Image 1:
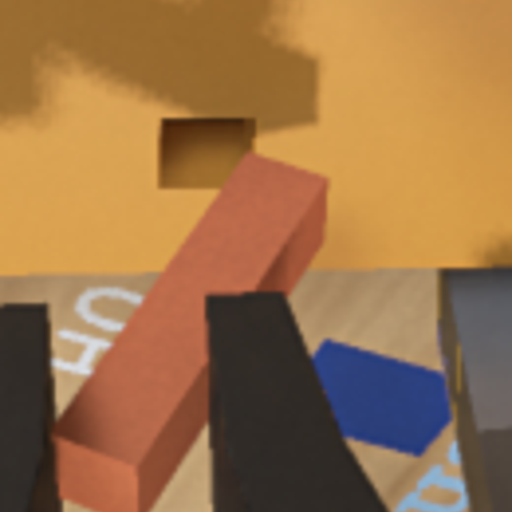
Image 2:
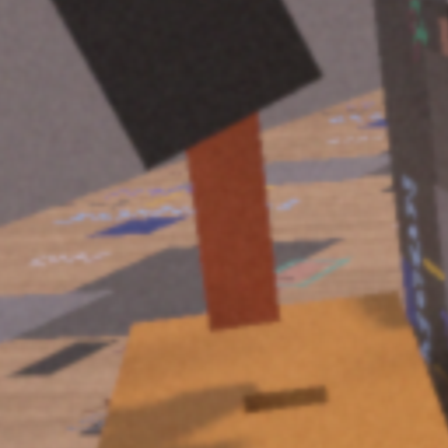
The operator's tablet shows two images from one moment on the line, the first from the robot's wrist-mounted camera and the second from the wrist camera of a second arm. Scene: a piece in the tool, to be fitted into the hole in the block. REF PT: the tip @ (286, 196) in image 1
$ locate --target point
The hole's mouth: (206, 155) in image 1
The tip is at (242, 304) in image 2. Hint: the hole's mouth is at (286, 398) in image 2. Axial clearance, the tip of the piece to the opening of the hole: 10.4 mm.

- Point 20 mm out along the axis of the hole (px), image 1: (219, 298)
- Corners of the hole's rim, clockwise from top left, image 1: (160, 119), (256, 118), (251, 188), (158, 190)
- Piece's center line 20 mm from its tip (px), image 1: (194, 333)
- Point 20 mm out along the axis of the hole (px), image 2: (267, 229)
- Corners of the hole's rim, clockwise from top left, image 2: (245, 394), (325, 383), (328, 402), (244, 413)
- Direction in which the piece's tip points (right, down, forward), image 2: [0.00, 0.83, 0.55]
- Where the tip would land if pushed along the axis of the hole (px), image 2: (251, 389)
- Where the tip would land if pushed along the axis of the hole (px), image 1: (277, 124)
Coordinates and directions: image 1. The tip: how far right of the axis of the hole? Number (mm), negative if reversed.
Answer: +7.4
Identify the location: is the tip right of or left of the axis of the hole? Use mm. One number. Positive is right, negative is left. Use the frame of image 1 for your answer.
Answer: +7.4
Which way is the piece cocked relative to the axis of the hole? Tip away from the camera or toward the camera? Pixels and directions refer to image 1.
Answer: Away
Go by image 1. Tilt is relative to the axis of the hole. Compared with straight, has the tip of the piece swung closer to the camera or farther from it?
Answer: farther
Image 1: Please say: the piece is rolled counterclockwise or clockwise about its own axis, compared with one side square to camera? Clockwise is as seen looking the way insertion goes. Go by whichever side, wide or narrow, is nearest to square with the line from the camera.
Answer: Counterclockwise
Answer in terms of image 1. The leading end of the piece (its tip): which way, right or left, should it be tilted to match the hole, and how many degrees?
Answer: Left, 29°
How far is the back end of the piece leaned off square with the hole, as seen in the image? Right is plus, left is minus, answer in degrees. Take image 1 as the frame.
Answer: -29°
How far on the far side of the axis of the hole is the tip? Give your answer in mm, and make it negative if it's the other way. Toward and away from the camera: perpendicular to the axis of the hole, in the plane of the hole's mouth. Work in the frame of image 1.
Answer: -3.0
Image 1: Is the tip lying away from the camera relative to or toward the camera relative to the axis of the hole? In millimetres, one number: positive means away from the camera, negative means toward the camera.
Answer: -3.0
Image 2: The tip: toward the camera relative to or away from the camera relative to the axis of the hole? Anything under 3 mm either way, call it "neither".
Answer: Away
